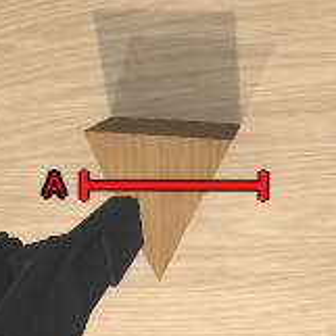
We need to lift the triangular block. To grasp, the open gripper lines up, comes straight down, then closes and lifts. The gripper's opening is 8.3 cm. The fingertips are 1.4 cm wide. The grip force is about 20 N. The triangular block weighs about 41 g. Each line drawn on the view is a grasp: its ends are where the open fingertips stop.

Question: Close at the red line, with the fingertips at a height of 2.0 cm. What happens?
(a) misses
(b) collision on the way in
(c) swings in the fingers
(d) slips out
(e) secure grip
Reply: e
